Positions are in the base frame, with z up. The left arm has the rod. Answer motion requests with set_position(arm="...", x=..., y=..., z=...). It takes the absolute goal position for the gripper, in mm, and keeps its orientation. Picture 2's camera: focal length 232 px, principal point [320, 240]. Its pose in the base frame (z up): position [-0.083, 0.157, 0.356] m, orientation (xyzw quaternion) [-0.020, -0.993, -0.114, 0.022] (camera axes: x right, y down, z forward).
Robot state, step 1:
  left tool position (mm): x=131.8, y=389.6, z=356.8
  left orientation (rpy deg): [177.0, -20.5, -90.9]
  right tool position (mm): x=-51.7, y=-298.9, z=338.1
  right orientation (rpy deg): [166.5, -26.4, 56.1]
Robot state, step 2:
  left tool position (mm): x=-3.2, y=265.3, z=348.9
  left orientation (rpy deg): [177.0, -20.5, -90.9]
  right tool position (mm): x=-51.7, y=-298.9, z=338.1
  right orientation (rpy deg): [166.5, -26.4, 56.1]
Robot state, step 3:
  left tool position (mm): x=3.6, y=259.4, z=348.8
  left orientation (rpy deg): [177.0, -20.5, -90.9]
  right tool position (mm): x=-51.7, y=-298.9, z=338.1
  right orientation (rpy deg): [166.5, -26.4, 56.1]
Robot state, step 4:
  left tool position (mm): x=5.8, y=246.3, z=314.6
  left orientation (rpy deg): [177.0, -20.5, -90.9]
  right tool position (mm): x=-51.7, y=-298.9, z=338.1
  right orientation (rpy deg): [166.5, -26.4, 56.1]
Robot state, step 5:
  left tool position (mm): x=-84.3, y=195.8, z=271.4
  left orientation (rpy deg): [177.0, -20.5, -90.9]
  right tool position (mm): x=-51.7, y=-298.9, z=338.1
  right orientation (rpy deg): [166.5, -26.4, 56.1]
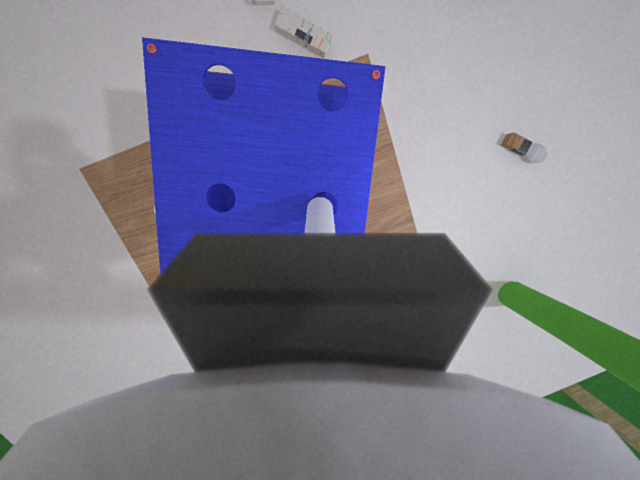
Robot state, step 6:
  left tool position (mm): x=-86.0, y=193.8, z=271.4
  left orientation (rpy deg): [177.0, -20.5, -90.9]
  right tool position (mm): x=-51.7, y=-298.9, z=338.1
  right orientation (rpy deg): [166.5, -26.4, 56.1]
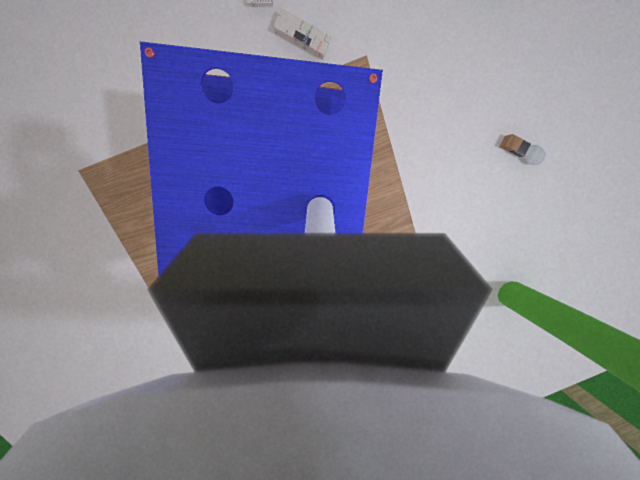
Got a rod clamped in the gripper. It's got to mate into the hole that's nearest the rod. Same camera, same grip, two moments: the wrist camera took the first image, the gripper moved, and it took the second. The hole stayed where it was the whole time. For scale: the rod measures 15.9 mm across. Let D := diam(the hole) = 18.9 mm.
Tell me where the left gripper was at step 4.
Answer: x=5.8, y=246.3, z=314.6
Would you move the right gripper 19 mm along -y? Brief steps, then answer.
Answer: Now at x=-51.7, y=-298.9, z=338.1
Move by x=0.0, y=-19.0, z=0.0
x: -51.7 + 0.0 = -51.7
y: -298.9 - 19.0 = -317.9
z: 338.1 + 0.0 = 338.1
Answer: set_position(arm="right", x=-51.7, y=-317.9, z=338.1)
